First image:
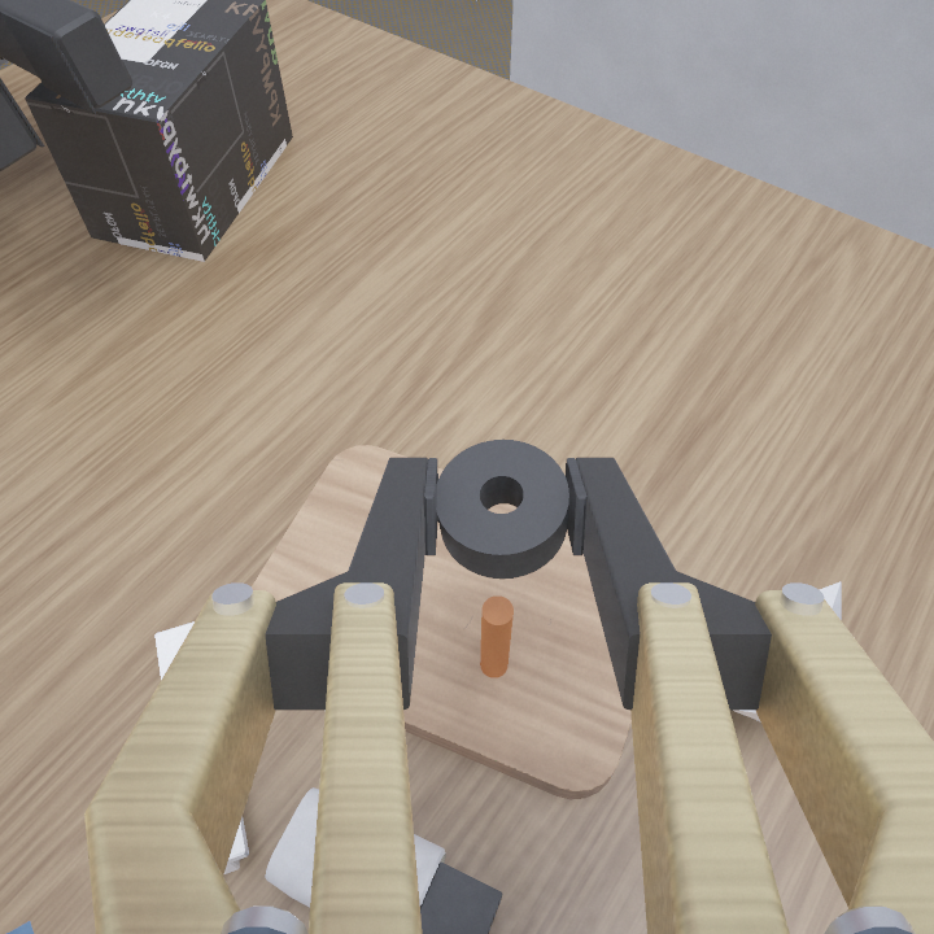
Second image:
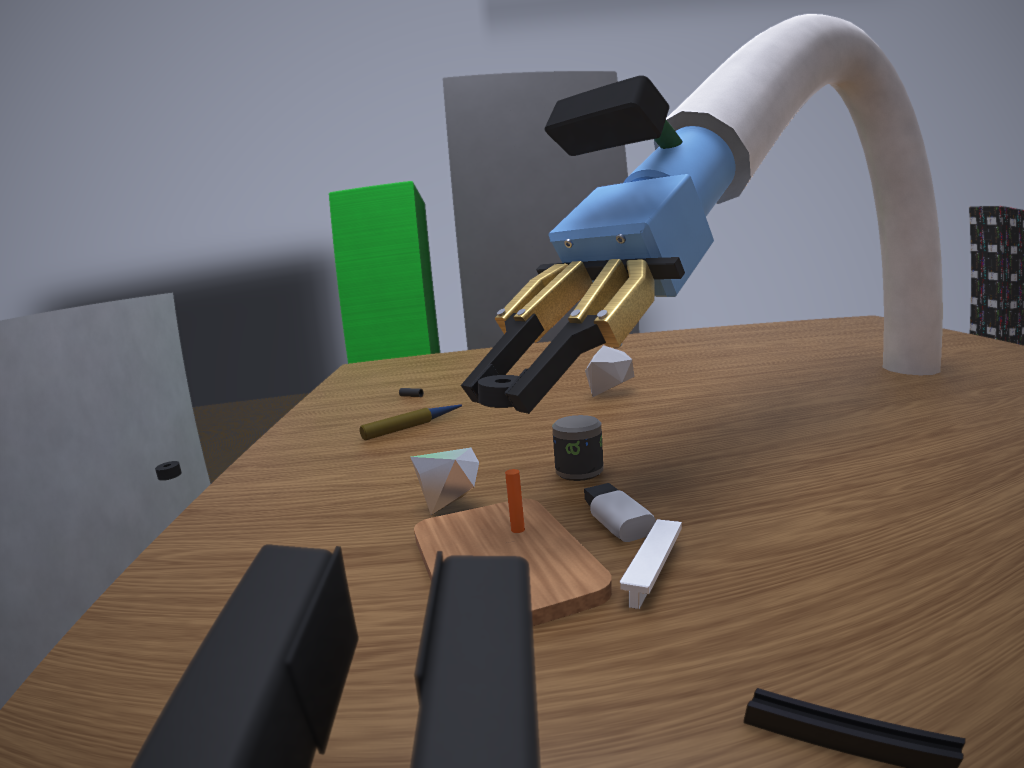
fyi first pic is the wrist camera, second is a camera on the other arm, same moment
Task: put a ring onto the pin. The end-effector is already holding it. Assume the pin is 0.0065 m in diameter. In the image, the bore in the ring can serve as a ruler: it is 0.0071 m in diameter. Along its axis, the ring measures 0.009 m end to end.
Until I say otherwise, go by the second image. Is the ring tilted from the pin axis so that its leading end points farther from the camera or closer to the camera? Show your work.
If it were straight, the ring would be seen about 76° from end-on
It's seen about 74° from end-on
Its upper end leans 76 - 74 = 2° closer to the camera, so its leading end points farther from the camera
Answer: farther
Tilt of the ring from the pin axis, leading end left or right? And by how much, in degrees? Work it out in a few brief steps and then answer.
Leading end at (503, 400)
10 mm back along its center line: (502, 378)
If it were straight, that would be at (501, 378)
The difference has a component of 1.5 px right
At about 2.33 px/mm, that's 1.5 / 2.33 = 0.6 mm
Its upper end leans asin(0.6 / 10) = 3° that way, so its leading end points left
Answer: left, 3°
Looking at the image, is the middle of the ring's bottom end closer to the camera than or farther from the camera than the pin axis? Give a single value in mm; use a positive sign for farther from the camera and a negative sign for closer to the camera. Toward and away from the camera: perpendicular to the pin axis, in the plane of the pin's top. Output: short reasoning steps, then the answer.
The second image: leading end at (503, 400), pin at (512, 471)
The first image: leading end at (503, 521), pin at (497, 610)
Let g be the gap along the axis, d the offset away from the second image's camera, and s the offset to the right in the second image
s ≈ -0.8 mm
In the second image it looks 30.9 mm out along the axis: 0.93 g + 0.37 d = 30.9
In the first image it looks 0.0 mm across the axis (right is positive): 0.82 d - 0.57 s = 0.0
Solving: g = 33.4 mm, d = -0.6 mm
Answer: -0.6
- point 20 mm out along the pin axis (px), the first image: (500, 564)
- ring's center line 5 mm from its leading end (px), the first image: (502, 506)
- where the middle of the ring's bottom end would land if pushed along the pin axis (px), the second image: (510, 472)
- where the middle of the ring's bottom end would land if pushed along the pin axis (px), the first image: (497, 606)
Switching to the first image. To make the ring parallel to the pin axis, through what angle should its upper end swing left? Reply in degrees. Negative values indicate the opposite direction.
-4
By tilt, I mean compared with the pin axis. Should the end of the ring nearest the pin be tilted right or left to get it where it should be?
left
